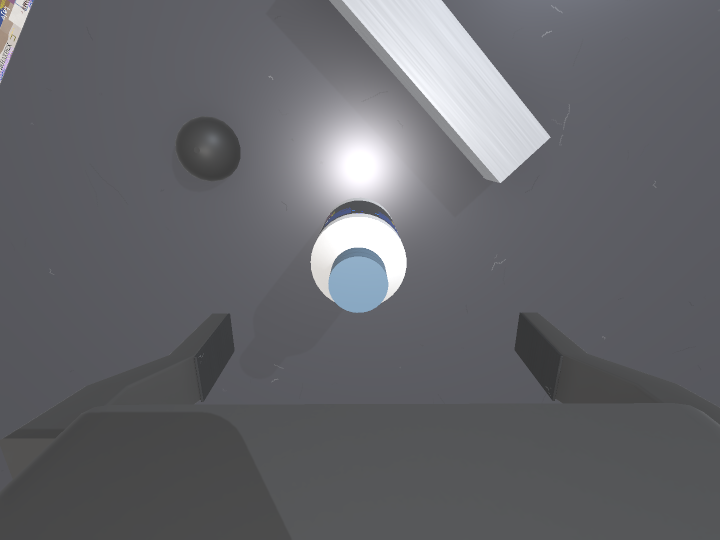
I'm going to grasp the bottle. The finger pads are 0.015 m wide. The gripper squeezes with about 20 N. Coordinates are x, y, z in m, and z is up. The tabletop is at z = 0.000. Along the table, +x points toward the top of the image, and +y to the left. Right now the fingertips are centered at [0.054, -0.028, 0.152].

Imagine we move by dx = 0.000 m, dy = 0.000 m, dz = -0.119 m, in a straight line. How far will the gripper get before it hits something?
About 0.107 m
